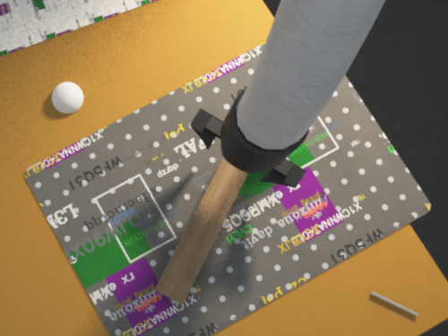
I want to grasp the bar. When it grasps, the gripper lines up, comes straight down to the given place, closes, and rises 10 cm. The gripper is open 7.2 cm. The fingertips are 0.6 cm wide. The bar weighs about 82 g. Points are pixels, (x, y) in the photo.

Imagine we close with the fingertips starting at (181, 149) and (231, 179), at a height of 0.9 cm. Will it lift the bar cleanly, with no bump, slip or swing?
No.
